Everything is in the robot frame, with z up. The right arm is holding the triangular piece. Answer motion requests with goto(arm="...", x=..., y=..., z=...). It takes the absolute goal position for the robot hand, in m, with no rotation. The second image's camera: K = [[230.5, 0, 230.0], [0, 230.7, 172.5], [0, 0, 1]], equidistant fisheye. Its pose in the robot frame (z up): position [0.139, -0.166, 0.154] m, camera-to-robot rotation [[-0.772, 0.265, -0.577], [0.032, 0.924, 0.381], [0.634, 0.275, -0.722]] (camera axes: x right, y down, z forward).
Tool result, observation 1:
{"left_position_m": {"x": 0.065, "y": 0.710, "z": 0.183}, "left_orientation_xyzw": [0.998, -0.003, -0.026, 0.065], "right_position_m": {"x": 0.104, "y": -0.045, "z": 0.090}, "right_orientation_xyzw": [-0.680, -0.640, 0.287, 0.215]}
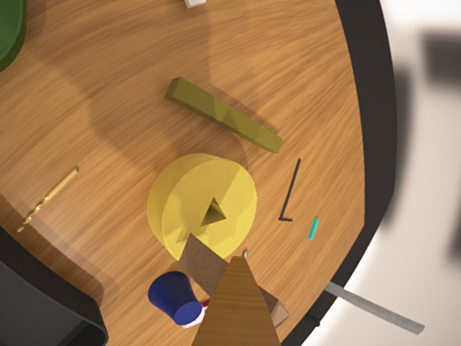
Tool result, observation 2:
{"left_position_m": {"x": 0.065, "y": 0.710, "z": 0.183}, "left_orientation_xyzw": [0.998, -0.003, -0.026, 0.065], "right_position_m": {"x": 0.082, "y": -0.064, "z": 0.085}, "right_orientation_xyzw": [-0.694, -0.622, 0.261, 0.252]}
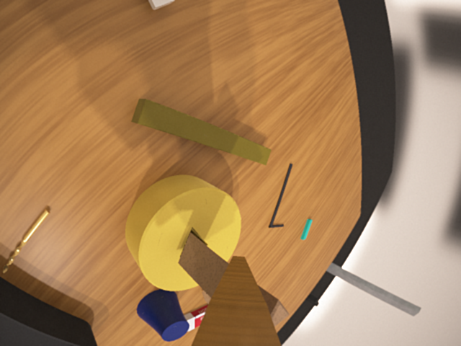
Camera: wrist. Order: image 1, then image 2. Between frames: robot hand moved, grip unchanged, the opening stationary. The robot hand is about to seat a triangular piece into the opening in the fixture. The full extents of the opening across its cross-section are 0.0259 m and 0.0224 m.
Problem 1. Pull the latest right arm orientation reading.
[-0.694, -0.622, 0.261, 0.252]

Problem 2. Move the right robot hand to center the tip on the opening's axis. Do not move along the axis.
goto(arm="right", x=0.076, y=-0.062, z=0.085)
